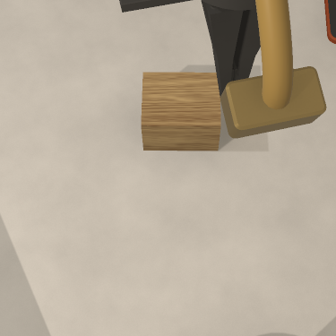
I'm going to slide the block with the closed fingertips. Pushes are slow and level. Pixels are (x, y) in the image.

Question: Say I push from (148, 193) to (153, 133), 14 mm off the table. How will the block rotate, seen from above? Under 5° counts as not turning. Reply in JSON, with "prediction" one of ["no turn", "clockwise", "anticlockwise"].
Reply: {"prediction": "clockwise"}
